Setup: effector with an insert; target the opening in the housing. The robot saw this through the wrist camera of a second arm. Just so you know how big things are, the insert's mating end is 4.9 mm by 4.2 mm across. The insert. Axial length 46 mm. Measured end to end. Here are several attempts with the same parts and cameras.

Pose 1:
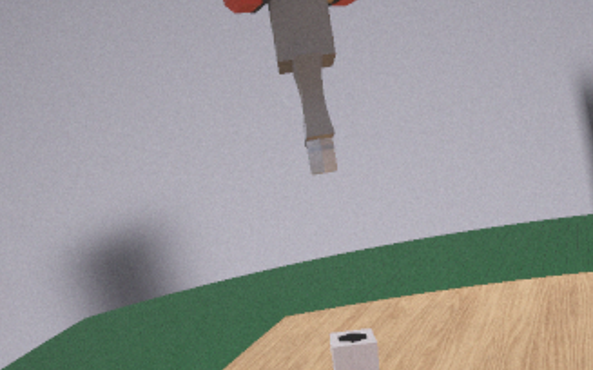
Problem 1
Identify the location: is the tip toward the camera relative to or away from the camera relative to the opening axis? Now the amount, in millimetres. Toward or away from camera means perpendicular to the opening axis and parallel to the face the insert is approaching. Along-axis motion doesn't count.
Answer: Away, 2 mm
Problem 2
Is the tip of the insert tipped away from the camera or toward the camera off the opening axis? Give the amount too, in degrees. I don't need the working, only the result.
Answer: Toward, 6°
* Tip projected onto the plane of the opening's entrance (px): (340, 334)

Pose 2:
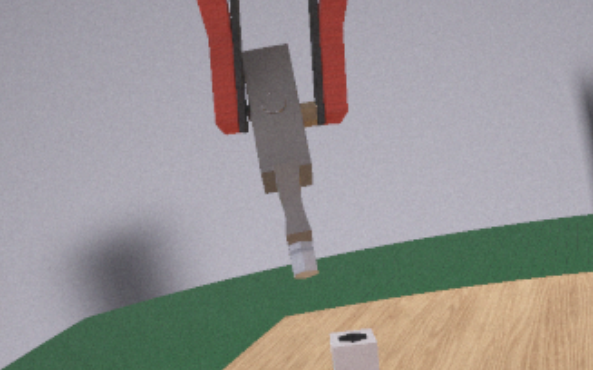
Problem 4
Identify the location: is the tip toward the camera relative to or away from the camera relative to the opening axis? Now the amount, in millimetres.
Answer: Away, 7 mm
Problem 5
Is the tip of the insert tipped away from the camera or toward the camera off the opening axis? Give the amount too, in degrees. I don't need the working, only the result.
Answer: Toward, 27°
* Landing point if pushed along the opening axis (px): (312, 330)

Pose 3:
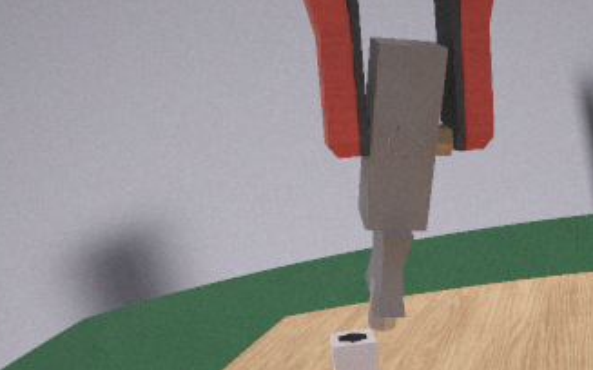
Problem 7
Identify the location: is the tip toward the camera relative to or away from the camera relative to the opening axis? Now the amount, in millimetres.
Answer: Toward, 3 mm
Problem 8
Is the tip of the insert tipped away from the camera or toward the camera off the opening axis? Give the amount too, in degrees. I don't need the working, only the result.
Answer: Away, 14°
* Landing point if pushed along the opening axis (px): (382, 340)

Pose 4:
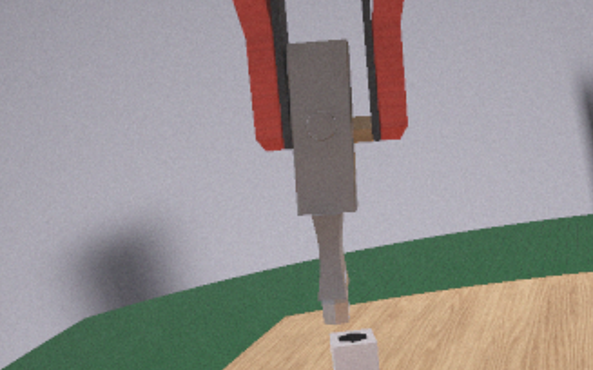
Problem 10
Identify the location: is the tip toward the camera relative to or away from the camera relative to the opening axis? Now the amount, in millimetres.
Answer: Toward, 1 mm
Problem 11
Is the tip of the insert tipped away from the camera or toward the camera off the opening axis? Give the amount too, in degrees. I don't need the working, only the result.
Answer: Toward, 1°
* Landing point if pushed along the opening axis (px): (338, 340)

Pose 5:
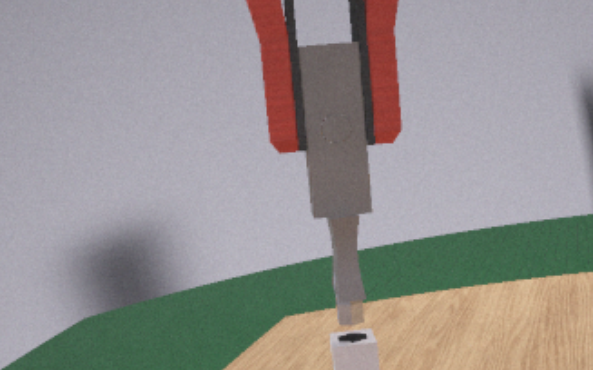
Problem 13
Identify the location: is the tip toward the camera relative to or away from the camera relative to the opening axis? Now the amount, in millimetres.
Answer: 0 mm
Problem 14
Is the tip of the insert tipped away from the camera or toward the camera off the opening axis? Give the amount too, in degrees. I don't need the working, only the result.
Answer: 0°
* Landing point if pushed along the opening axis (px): (352, 337)

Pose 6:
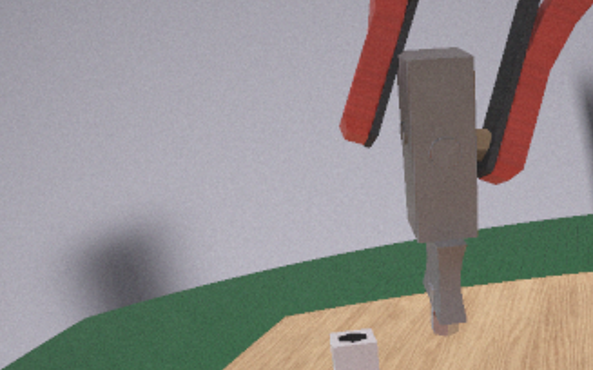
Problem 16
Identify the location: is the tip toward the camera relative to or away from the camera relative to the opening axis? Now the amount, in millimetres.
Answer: Toward, 1 mm
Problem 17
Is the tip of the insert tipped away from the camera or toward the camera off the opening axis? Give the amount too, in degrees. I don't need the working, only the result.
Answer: Away, 15°
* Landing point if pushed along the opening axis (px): (445, 333)

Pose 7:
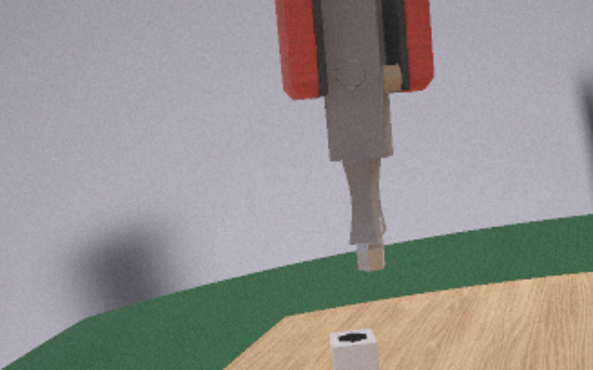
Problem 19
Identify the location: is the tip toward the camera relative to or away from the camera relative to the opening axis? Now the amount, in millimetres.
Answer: Away, 2 mm
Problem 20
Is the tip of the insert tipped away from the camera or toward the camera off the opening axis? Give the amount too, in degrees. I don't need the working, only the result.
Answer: 0°
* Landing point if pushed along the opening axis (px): (376, 331)

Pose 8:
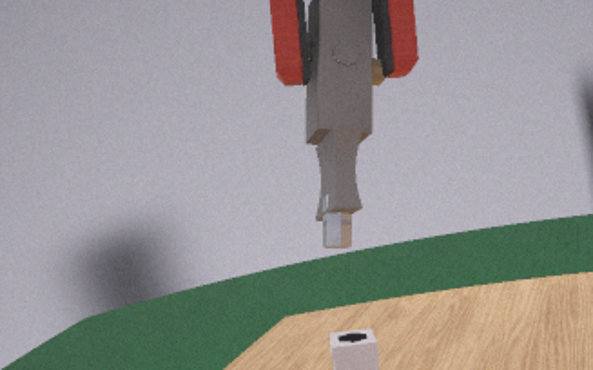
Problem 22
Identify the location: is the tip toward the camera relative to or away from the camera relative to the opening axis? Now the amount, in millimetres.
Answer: Away, 1 mm
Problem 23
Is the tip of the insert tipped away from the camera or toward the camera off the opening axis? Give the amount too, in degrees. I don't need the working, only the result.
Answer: Toward, 16°
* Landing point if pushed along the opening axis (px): (346, 337)
